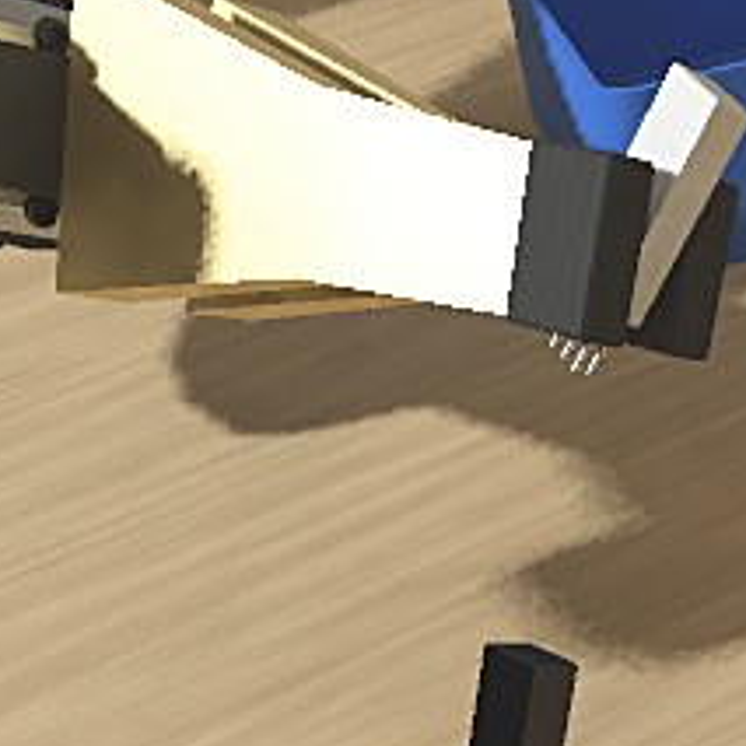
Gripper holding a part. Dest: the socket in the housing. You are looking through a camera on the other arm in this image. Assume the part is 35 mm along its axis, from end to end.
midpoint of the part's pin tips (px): [571, 359]
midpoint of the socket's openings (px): [531, 652]
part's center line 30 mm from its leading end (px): [691, 129]
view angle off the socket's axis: 78°
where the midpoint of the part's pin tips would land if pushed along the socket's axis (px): [524, 652]

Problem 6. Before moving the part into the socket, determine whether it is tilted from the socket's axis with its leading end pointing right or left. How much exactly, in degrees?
left, 18°

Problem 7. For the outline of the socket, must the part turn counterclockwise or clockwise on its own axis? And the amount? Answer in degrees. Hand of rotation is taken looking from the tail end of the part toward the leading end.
Hard to tell from this view: probably between 24° clockwise and 9° counterclockwise. I'd look again from closer, or from another side.

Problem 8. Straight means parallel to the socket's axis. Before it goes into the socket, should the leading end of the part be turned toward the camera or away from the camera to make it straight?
toward
